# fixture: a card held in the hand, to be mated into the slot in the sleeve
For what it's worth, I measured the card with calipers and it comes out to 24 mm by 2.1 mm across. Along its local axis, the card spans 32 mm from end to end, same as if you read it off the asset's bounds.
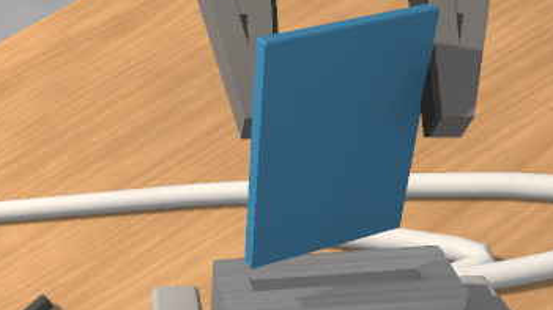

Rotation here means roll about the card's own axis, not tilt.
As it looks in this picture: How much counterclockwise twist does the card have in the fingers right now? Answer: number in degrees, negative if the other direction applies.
22

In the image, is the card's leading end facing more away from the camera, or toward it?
away
